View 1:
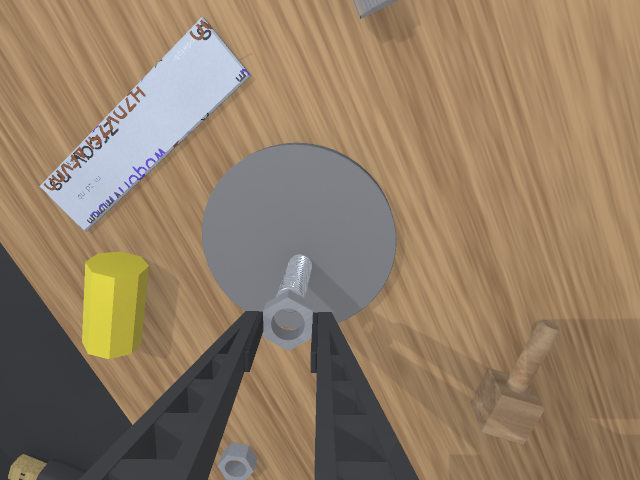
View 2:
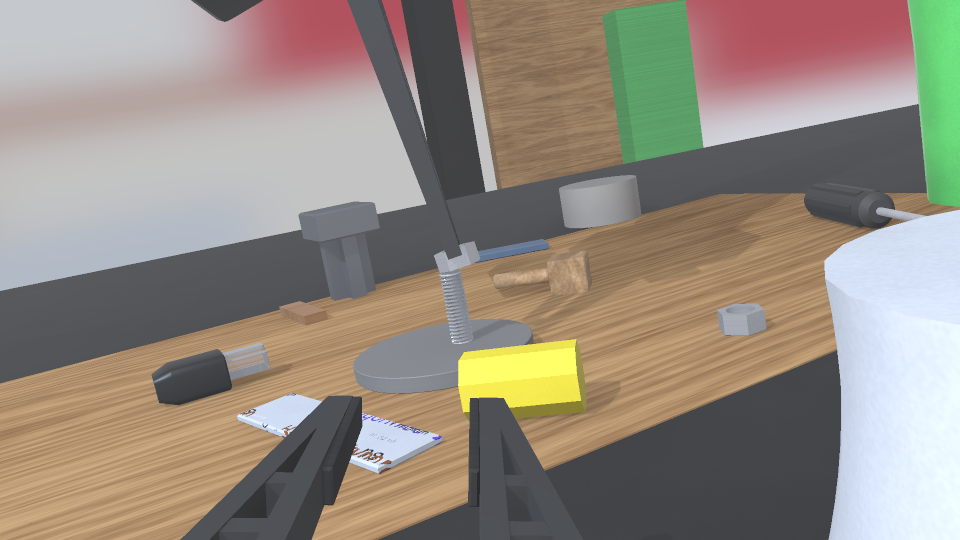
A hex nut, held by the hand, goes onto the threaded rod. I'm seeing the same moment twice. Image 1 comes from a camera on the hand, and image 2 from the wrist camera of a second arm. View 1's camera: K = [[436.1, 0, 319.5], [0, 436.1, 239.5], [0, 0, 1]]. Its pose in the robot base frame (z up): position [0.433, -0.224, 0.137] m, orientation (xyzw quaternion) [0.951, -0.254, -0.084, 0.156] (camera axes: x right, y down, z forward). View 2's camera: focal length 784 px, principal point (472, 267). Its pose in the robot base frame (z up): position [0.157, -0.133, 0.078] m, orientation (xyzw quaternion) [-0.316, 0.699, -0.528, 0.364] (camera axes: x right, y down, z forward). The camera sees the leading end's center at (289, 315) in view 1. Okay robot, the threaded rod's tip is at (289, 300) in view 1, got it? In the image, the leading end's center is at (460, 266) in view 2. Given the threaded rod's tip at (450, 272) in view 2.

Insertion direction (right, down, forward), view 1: [0.08, -0.34, 0.94]
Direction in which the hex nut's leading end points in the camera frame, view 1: [0.00, -0.19, 0.98]
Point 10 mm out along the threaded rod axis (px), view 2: (444, 244)
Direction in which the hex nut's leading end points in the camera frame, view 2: [0.33, 0.94, 0.10]
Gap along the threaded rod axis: 1 mm
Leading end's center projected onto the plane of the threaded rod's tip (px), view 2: (461, 270)
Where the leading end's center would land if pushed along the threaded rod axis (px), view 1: (290, 312)
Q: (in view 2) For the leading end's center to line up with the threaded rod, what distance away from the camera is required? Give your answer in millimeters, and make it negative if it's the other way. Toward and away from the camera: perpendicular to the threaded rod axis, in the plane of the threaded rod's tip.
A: 0
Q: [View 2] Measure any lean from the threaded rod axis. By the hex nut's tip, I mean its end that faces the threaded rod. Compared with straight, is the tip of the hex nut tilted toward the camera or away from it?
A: The tip is tilted 5° toward the camera.
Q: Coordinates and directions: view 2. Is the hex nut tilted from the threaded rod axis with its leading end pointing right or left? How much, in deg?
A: Right, 9 degrees
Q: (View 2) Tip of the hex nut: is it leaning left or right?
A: Right.
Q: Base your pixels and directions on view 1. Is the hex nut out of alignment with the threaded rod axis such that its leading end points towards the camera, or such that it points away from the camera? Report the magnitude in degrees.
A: Away, 10 degrees
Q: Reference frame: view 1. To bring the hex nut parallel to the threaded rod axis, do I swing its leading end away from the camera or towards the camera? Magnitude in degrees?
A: Towards, 10 degrees
